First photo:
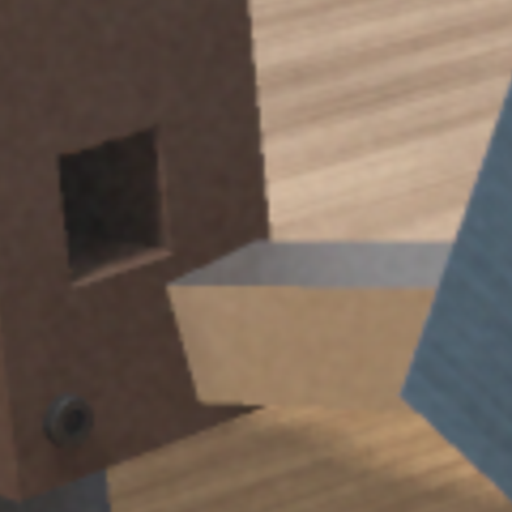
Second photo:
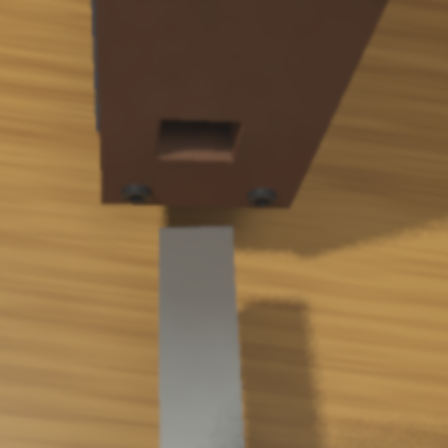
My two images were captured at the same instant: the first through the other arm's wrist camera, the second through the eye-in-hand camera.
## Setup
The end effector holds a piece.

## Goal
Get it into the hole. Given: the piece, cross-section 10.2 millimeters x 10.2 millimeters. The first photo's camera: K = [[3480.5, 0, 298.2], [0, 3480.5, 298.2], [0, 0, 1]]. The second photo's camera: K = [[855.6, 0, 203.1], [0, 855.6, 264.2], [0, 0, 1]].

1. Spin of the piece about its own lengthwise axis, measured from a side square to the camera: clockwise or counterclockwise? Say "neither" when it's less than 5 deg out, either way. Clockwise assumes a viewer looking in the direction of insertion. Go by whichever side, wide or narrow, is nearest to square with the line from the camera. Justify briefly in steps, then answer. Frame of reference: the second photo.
Across its tip, its midline runs from (164, 243) to (227, 241)
Square to the camera, that would run from (164, 243) to (227, 241)
So it's rolled about 0°
=> neither
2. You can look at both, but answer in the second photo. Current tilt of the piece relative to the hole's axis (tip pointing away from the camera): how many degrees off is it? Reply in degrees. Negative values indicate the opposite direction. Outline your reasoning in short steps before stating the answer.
Tip at (195, 242)
20 mm back along its center line: (199, 374)
If it were straight, that would be at (197, 381)
The difference has a component of 4.6 px closer to the camera
At about 1.66 px/mm, that's 4.6 / 1.66 = 2.8 mm
Its rear end leans asin(2.8 / 20) = 8° that way, so its tip points farther from the camera
=> 8
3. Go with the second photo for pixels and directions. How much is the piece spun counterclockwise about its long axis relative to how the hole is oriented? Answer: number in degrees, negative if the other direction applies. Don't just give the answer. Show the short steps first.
Across its tip, its midline runs from (164, 243) to (227, 241)
Matched to the hole, that would run from (164, 241) to (227, 243)
So it's rolled about 6° counterclockwise
=> 6
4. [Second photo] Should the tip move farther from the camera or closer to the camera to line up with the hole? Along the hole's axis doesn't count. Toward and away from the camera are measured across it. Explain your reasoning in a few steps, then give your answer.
The second photo: tip at (195, 242), hole at (197, 141)
The first photo: tip at (223, 321), hole at (115, 205)
Let g be the gap along the axis, d the offset away from the second photo's camera, and s the offset to the right in the second photo
s ≈ -0.5 mm
In the second photo it looks 14.3 mm out along the axis: 0.88 g + 0.47 d = 14.3
In the first photo it looks 7.6 mm across the axis (down is positive): 0.88 d - 0.47 s = 7.6
Solving: g = 11.8 mm, d = 8.4 mm
=> Closer
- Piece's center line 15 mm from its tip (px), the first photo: (348, 324)
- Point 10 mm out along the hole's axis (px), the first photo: (196, 221)
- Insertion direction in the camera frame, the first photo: [-0.69, -0.15, 0.71]
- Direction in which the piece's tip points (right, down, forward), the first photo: [-0.67, -0.01, 0.74]
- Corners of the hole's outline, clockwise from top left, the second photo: (160, 120), (242, 123), (231, 160), (156, 158)
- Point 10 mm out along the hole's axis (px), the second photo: (198, 207)
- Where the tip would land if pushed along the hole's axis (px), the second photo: (194, 168)
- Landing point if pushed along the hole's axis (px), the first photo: (128, 300)
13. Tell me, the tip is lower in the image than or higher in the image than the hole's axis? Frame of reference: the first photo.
Lower
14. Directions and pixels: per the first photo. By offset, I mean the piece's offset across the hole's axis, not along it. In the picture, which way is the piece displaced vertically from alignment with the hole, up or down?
Down
